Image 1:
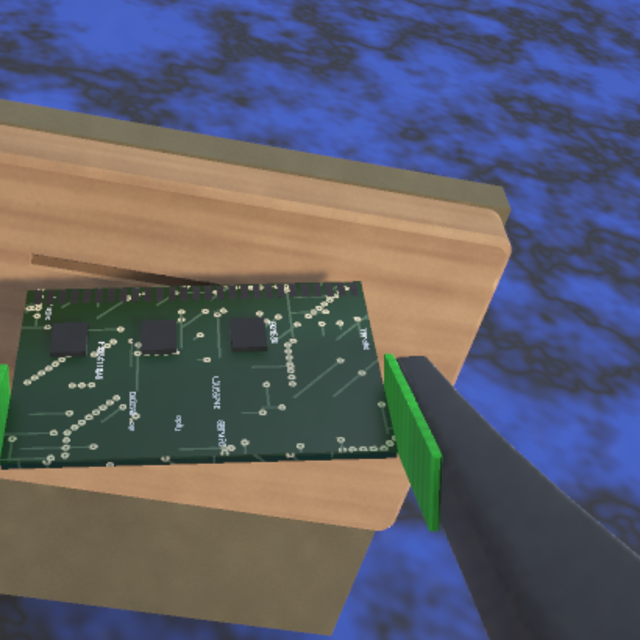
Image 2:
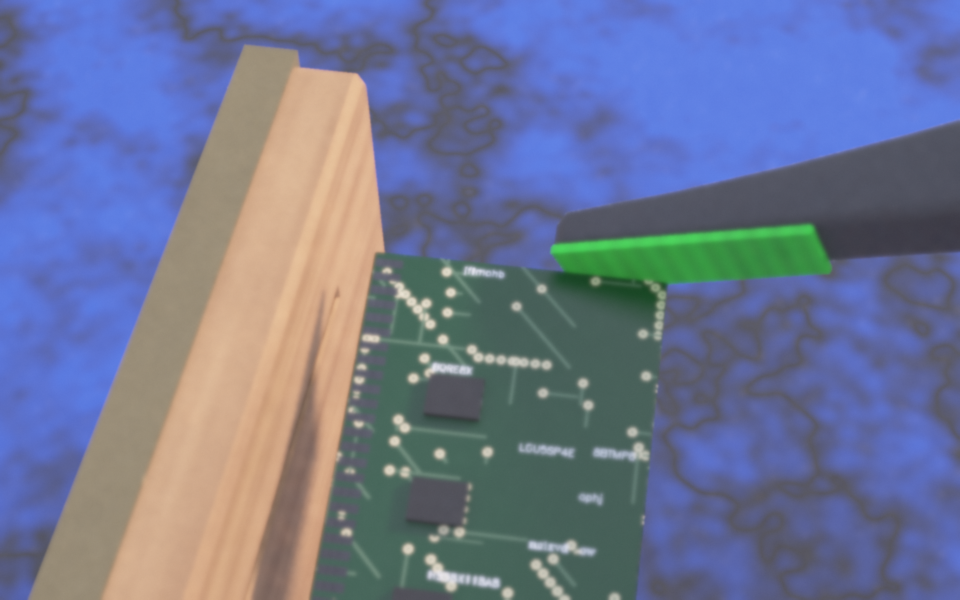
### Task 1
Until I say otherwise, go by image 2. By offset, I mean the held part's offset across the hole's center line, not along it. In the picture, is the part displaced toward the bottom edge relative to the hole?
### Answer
No

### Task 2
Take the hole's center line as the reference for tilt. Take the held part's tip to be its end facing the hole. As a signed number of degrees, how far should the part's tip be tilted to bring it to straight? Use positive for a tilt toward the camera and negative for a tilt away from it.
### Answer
-2°

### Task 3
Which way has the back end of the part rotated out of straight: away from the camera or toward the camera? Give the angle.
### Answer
Away from the camera, 2°

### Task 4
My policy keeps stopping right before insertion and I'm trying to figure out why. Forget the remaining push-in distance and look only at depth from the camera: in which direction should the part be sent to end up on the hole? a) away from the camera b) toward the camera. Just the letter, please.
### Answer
a

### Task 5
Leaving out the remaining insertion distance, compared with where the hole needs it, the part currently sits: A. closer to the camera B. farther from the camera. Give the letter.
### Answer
A

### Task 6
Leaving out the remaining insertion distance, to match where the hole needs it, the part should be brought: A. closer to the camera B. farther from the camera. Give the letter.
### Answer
B
